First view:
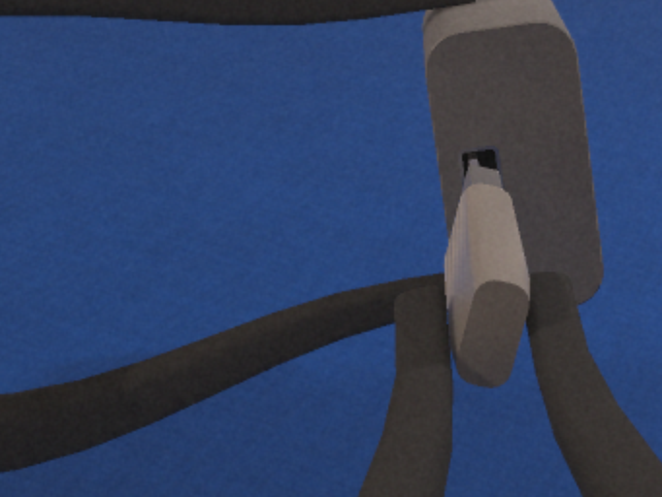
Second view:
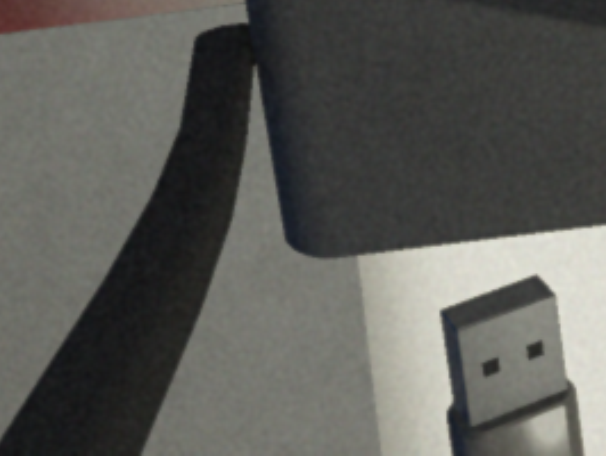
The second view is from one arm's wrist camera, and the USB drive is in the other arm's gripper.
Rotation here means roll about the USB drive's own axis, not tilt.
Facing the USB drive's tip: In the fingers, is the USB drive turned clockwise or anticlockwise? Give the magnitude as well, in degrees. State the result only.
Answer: anticlockwise, 21.7°
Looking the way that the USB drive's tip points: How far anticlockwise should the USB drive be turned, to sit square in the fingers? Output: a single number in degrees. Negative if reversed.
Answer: 21.7
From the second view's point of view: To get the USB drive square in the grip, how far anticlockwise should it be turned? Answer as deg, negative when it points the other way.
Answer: -21.7
